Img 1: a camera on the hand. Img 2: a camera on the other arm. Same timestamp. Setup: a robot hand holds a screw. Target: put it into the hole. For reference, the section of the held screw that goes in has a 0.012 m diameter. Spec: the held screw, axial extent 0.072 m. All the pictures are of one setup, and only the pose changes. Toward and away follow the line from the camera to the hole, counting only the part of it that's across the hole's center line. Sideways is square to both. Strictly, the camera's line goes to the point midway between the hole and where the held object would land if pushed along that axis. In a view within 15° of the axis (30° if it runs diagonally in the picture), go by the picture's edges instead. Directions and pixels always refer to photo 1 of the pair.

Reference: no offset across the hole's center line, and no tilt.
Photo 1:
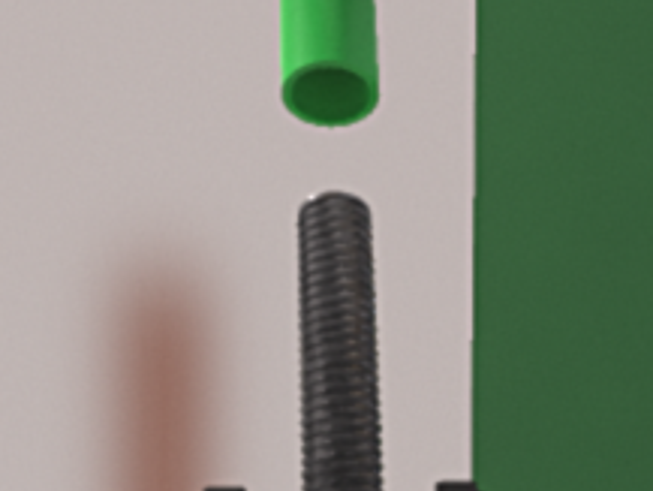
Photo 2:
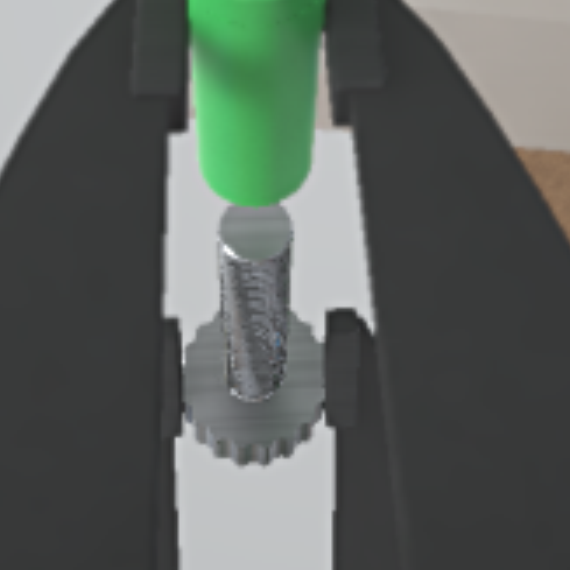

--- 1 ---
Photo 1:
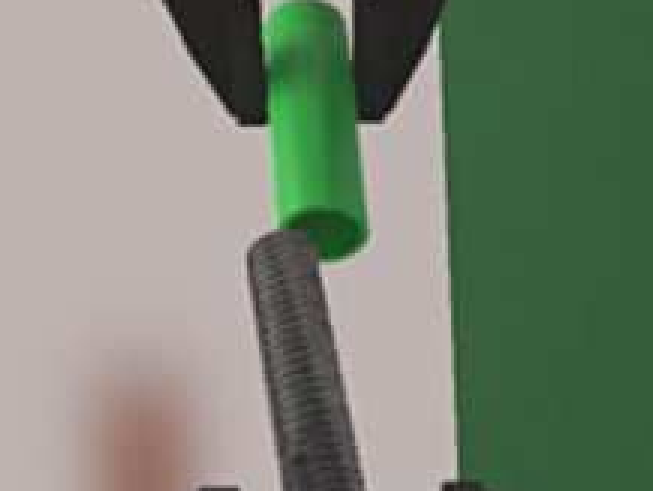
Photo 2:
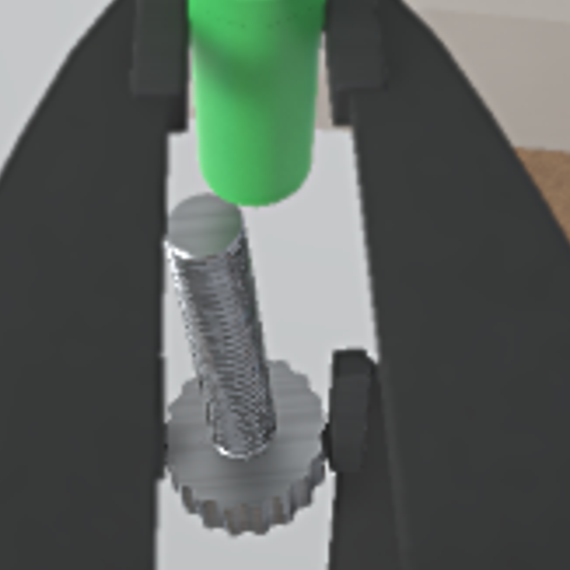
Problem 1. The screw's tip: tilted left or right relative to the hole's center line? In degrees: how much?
left, 5°
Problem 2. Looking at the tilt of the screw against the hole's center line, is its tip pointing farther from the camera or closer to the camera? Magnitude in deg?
farther, 9°
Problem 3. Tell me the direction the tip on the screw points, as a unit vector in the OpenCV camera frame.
[-0.21, -0.80, 0.56]

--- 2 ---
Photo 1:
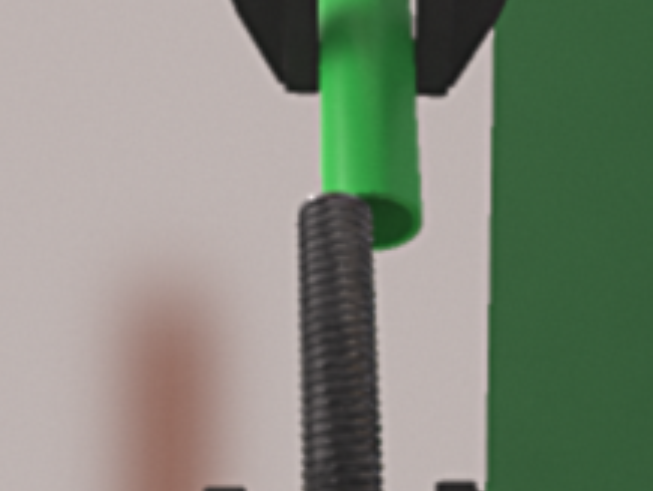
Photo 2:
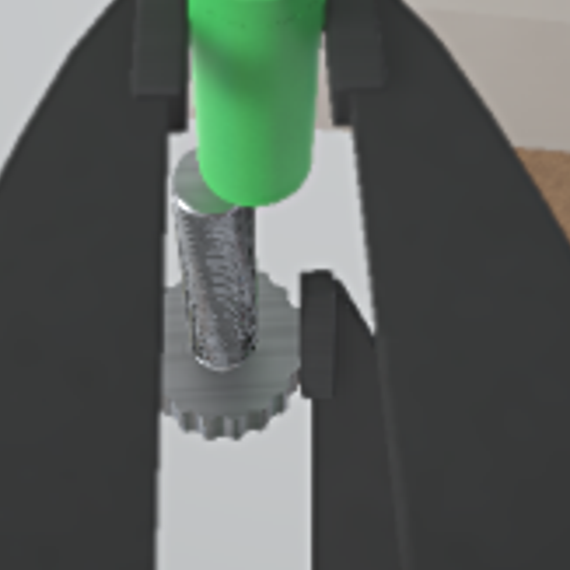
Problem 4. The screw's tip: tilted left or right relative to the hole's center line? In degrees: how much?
left, 1°
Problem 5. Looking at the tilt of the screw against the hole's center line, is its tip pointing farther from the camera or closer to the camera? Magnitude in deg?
closer, 1°
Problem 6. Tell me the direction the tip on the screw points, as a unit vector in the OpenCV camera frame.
[-0.06, -0.93, 0.37]

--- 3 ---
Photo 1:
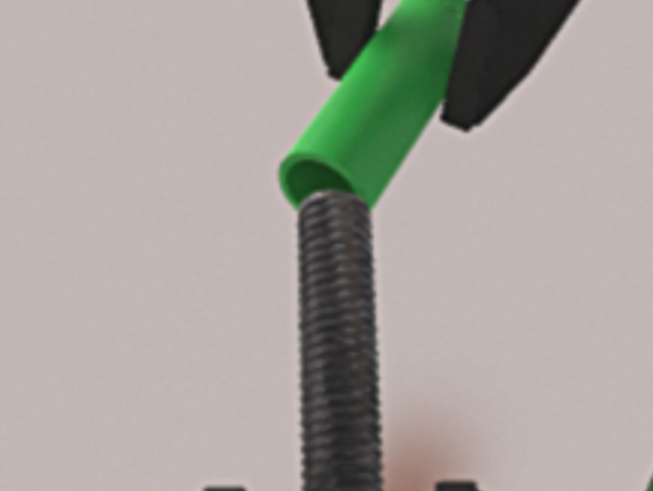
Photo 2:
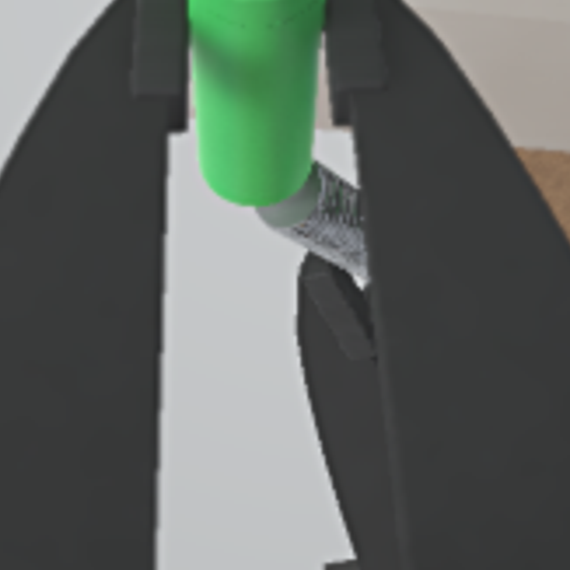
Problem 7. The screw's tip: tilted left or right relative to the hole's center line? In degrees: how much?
left, 29°
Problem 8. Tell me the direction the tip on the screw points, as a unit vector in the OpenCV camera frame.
[-0.06, -0.93, 0.37]

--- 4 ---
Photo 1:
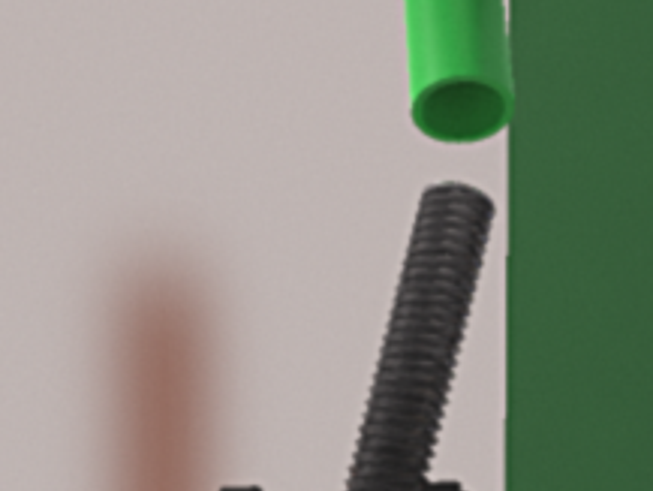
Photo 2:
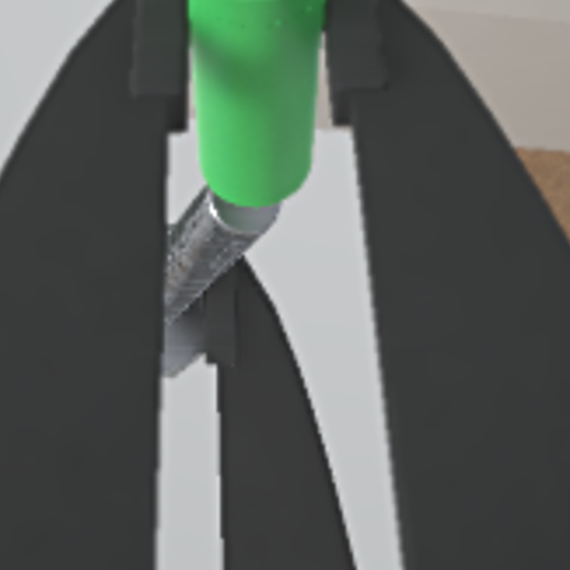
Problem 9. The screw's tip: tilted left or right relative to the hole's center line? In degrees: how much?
right, 17°
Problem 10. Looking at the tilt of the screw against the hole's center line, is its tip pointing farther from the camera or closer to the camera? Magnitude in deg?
closer, 7°
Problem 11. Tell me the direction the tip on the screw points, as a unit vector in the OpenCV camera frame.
[0.23, -0.95, 0.23]
